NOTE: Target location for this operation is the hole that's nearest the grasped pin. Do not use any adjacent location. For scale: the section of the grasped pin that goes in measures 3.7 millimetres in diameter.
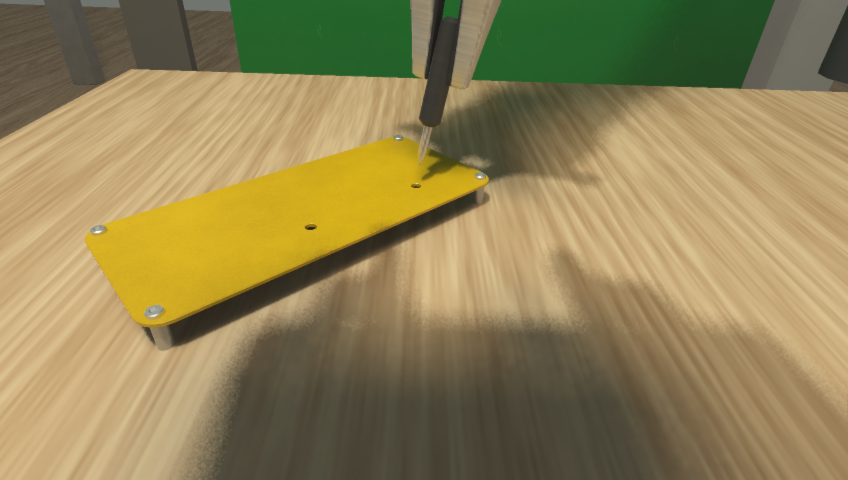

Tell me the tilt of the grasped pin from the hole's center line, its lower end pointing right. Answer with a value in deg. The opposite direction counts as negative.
-11
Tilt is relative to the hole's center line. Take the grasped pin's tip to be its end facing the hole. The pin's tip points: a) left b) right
a
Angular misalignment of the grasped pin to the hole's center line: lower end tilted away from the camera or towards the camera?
Towards
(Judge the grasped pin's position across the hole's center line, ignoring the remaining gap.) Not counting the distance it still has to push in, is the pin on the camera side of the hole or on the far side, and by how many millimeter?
On the far side, 1 mm.
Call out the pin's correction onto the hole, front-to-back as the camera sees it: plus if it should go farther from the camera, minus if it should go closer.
-1 mm
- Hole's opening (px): x=416, y=185
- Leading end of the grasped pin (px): x=418, y=166
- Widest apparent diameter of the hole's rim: 10 px
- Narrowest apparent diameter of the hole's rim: 5 px
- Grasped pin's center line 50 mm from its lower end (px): x=446, y=48
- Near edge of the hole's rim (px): x=416, y=187
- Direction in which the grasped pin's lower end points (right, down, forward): [-0.23, 0.90, 0.38]
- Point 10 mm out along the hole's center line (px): x=416, y=165
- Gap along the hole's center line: 9 mm
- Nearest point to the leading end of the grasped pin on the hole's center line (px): x=416, y=167
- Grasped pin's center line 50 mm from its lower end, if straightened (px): x=422, y=48
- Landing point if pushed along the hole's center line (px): x=418, y=184
